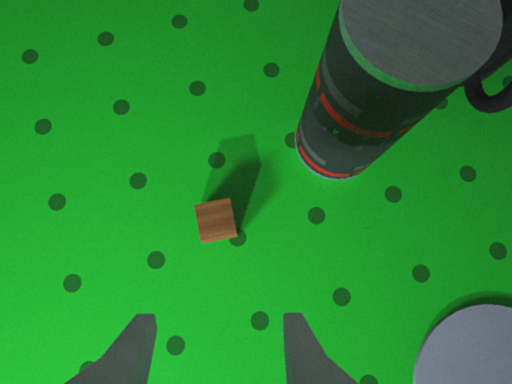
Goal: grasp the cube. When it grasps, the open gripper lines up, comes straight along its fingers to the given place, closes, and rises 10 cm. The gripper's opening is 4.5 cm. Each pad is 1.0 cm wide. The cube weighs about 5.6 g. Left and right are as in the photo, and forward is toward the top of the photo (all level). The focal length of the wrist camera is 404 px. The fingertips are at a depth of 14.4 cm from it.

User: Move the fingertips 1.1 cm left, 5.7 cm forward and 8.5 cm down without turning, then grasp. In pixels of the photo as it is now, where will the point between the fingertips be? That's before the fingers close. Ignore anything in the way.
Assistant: (213, 203)

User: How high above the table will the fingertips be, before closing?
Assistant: 1.5 cm

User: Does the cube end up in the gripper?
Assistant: Yes.

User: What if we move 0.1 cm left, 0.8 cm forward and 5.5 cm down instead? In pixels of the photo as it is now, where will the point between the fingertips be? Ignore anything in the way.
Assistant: (225, 291)
